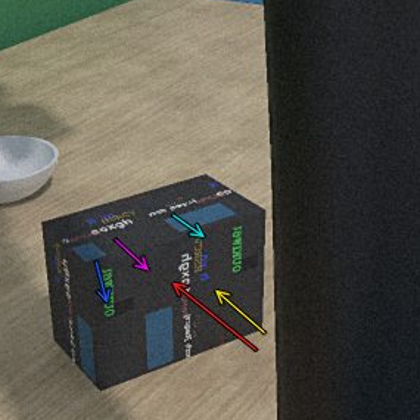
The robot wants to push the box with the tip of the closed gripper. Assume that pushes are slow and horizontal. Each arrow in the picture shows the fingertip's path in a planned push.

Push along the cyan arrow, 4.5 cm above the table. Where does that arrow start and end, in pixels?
From [172, 215] to [203, 236]

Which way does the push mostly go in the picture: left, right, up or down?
right

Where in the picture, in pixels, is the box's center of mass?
[155, 277]

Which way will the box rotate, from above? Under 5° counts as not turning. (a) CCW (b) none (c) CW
c
